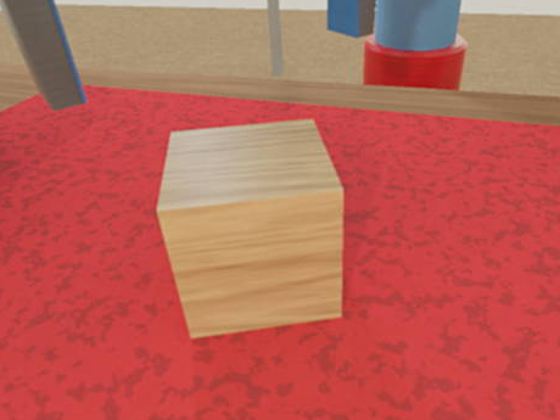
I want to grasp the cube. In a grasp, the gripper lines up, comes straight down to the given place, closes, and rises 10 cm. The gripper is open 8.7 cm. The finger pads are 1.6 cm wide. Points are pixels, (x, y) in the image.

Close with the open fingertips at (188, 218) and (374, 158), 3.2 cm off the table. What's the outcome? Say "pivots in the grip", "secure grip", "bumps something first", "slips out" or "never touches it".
bumps something first
